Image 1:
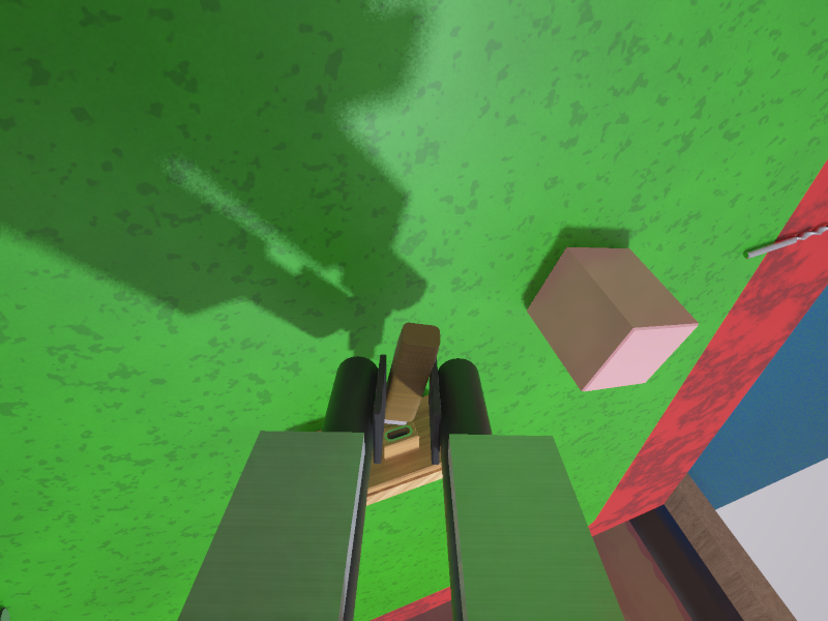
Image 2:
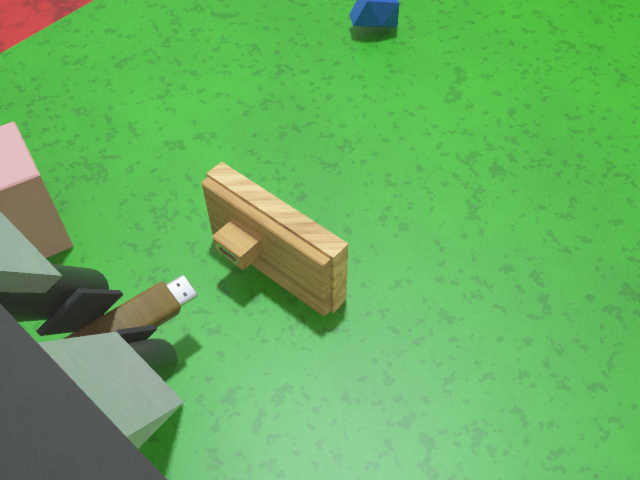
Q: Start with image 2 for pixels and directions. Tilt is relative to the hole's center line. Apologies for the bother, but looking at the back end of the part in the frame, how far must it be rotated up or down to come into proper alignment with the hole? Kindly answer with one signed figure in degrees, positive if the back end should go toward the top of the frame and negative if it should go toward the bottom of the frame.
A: -9°
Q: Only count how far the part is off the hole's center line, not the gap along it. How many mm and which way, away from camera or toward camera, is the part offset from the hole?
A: 5.8 mm toward the camera.
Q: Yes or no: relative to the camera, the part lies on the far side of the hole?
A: No
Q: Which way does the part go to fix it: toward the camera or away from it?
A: Away from the camera, 5.8 mm.
